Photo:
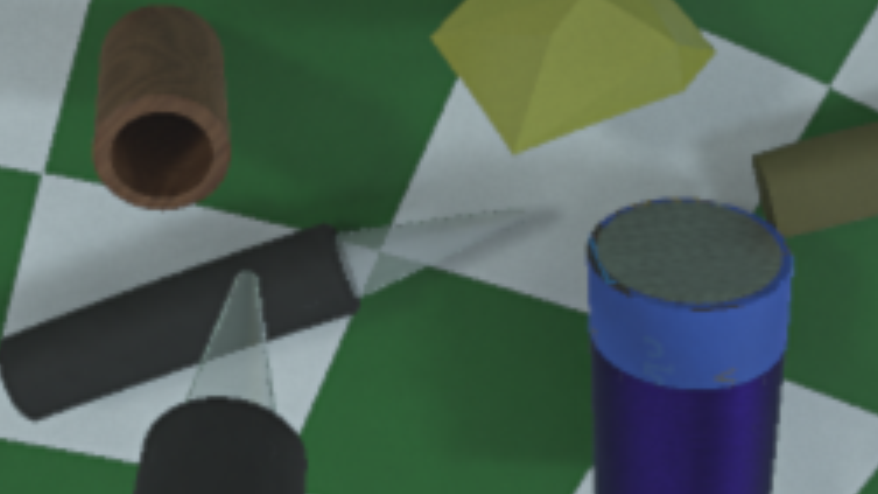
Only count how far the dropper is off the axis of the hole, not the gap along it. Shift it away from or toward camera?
Away
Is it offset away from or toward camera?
Toward
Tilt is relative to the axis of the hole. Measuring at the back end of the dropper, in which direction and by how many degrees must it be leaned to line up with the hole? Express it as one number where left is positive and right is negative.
-7°
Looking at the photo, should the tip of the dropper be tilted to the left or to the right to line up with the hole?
To the left.
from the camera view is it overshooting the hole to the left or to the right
to the right
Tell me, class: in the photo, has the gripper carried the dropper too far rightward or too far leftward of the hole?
It has carried it too far rightward.
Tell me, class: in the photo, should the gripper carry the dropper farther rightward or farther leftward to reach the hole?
It should carry it farther leftward.
